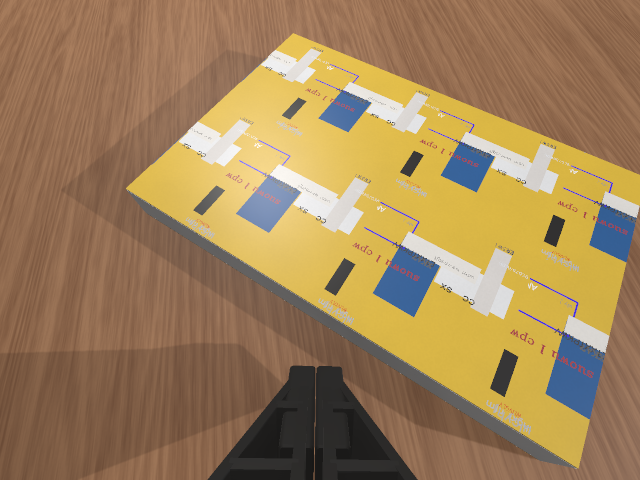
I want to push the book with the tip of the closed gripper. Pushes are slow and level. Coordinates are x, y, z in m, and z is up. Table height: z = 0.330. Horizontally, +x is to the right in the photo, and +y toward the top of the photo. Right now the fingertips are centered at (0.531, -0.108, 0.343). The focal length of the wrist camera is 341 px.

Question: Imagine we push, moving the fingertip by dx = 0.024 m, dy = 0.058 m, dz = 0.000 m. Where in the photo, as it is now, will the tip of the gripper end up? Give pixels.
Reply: (371, 245)

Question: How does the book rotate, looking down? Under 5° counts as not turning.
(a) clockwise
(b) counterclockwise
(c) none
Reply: c

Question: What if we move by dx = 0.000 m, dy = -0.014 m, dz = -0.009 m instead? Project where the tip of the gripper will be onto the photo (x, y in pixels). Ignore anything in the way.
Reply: (315, 431)

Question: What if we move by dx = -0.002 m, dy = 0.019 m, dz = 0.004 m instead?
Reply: (311, 333)
